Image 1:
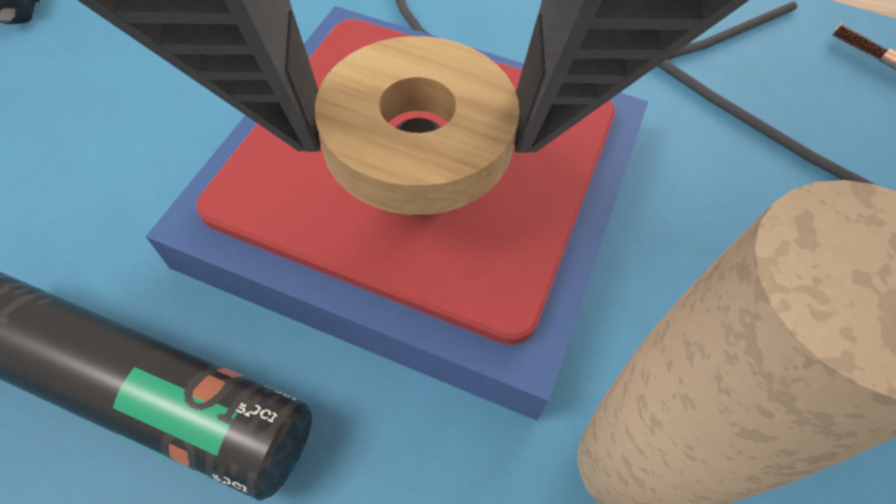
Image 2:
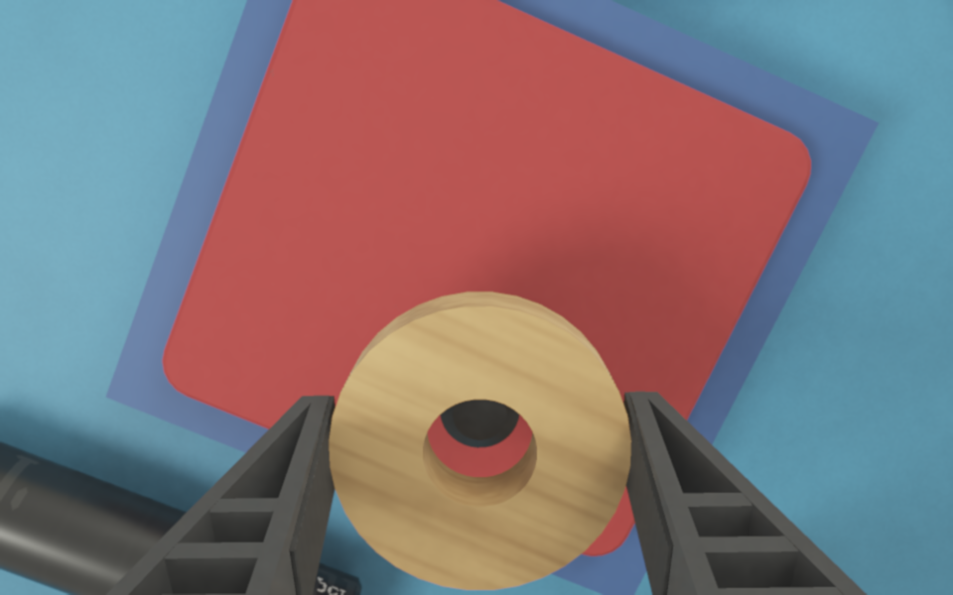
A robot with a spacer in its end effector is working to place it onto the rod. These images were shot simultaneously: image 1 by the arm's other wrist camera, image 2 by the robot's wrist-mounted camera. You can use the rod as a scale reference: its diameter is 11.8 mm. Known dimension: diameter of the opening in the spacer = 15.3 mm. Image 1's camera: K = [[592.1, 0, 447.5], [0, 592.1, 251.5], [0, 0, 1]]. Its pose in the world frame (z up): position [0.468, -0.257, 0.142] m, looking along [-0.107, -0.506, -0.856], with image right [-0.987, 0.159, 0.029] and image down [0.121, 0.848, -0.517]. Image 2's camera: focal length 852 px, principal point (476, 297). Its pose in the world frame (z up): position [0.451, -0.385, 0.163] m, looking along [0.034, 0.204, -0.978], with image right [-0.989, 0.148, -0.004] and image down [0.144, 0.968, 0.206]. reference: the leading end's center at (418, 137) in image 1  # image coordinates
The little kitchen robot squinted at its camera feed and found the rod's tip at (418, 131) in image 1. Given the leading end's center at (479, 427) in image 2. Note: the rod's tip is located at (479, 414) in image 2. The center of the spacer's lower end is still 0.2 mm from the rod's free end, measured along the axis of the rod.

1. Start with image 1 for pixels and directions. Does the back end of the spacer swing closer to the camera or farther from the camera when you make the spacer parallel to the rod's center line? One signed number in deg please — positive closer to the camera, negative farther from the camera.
0
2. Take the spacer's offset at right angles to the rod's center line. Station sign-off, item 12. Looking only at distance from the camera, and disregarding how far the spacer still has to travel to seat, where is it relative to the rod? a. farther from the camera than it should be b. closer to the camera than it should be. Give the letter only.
b
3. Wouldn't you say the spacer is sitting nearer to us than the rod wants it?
Yes
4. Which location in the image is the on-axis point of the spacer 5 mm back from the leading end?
(418, 120)
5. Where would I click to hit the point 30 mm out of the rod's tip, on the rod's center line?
(415, 9)
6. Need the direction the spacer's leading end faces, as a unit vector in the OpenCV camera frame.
[-0.03, 0.52, 0.86]
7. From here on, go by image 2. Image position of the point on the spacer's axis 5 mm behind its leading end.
(479, 440)
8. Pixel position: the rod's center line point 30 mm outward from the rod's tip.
(479, 508)
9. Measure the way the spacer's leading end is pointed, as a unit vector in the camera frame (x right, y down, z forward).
[0.00, -0.21, 0.98]
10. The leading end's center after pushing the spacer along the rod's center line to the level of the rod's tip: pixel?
(479, 427)
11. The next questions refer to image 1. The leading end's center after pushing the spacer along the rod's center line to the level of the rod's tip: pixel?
(418, 138)
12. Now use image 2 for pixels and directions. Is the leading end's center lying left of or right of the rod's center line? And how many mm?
0.0 mm
